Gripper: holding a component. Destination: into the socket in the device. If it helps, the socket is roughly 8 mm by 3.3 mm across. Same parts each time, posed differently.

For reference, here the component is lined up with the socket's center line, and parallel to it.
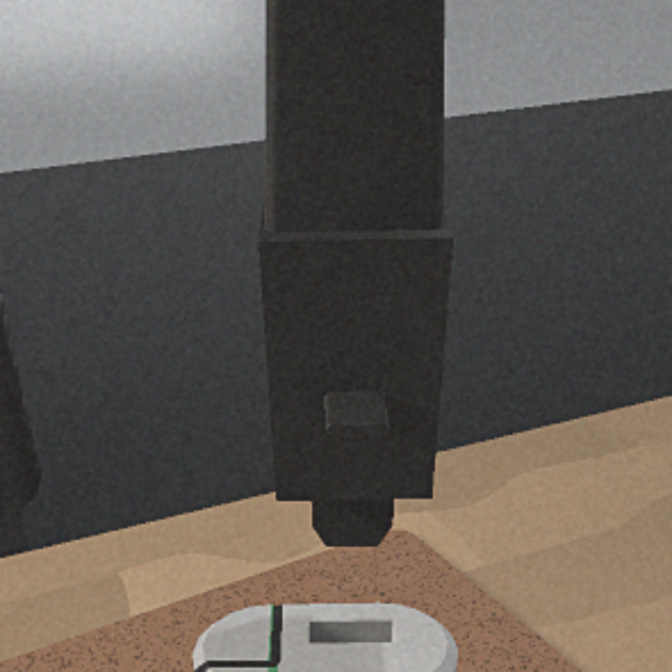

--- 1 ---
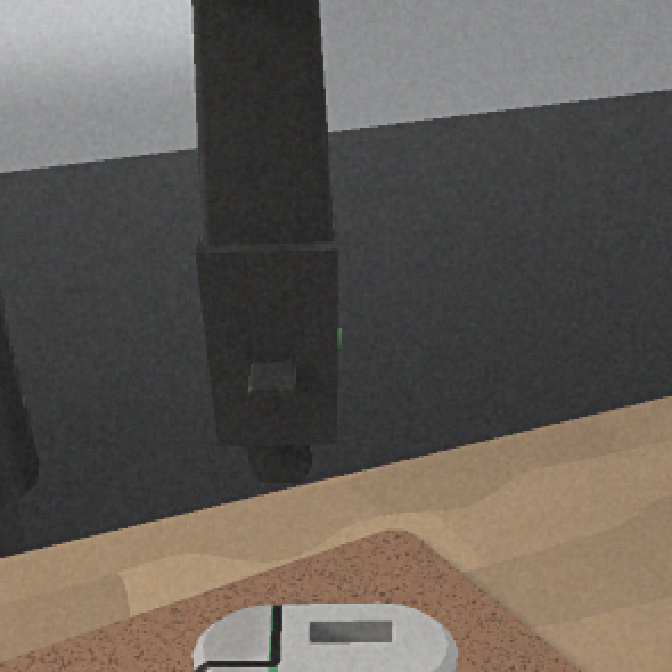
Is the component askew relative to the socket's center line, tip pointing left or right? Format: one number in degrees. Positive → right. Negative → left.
0.2

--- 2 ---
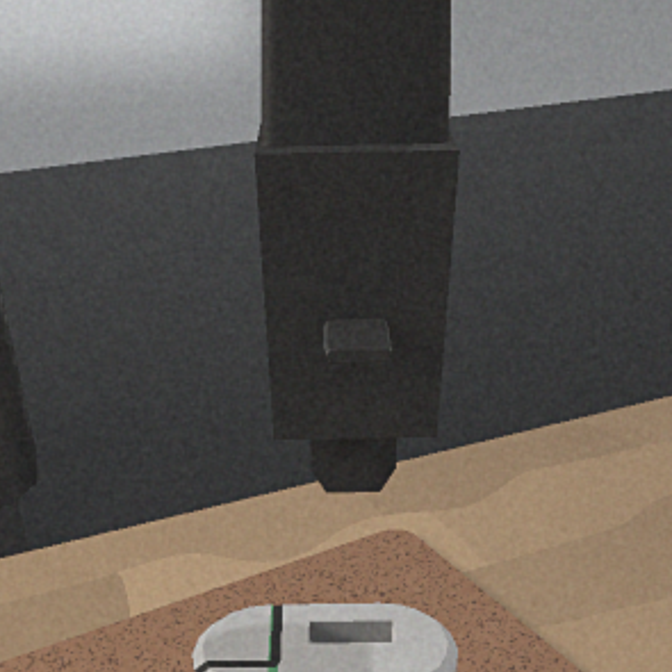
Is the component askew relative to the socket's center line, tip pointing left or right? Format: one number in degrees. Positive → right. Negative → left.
0.0

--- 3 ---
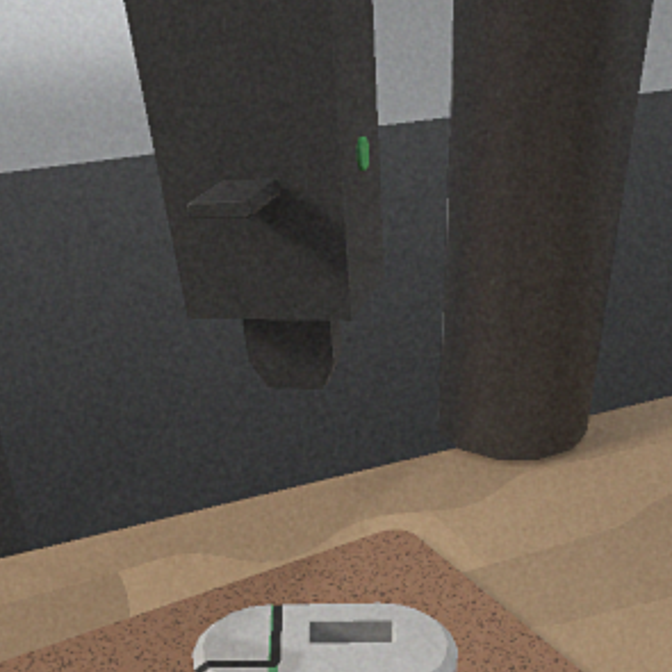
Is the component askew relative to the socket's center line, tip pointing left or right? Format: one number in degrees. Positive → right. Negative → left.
4.8

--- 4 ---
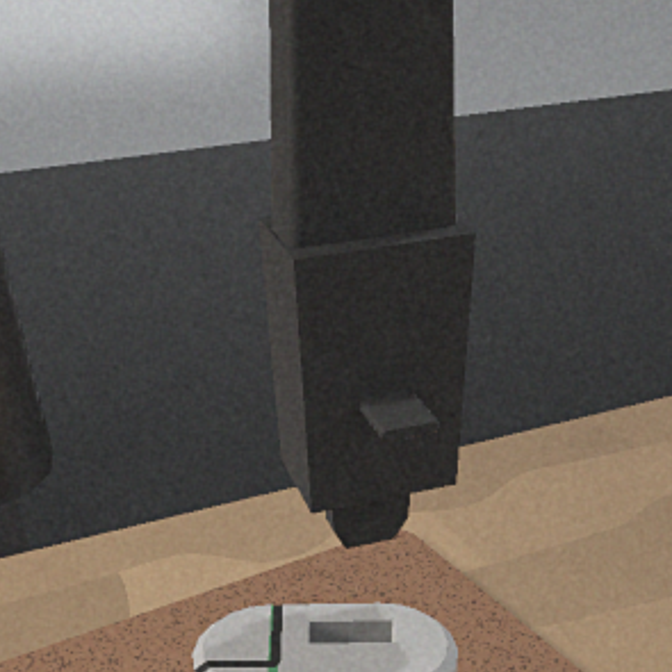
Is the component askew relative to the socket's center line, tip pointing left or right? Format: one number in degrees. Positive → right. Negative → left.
1.3

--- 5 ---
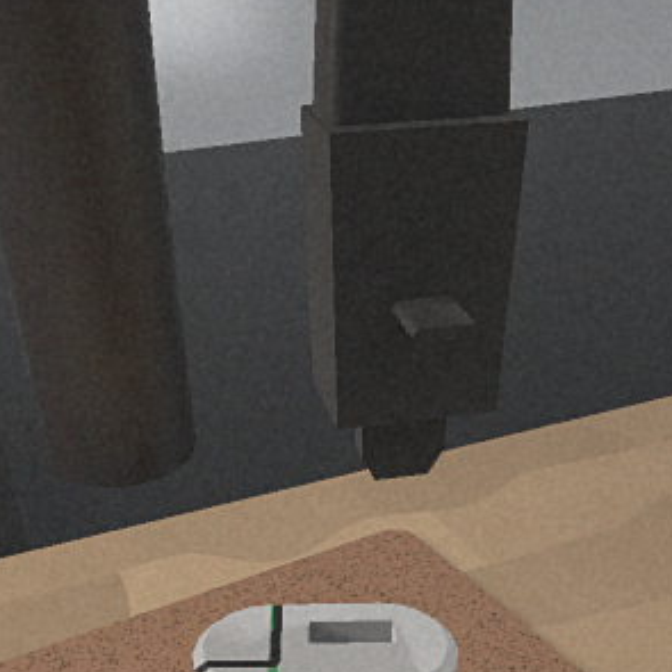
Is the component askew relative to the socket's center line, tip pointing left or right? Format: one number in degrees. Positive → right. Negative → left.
0.3

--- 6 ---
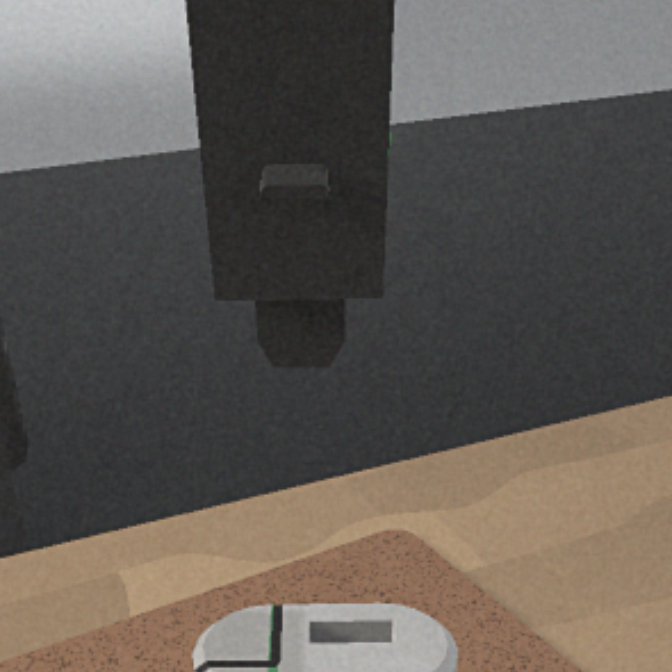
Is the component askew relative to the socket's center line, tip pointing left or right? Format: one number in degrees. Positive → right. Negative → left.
0.0

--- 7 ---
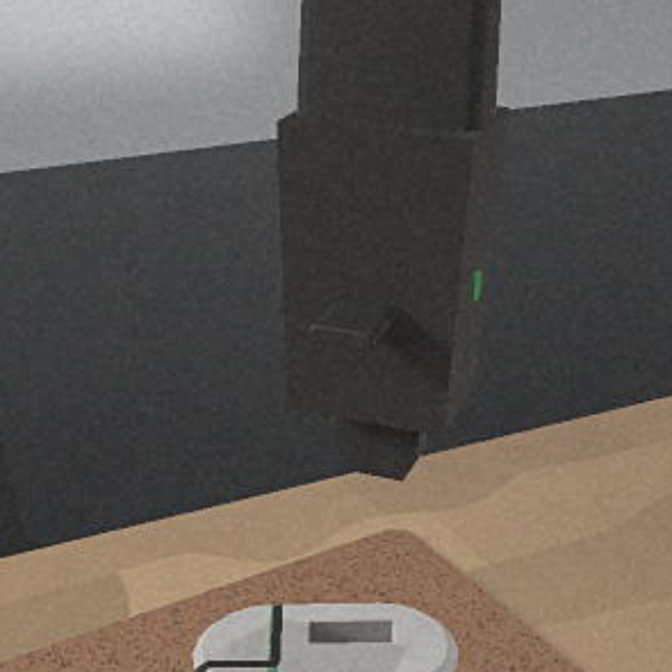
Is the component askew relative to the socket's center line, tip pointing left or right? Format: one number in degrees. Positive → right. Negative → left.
-1.1
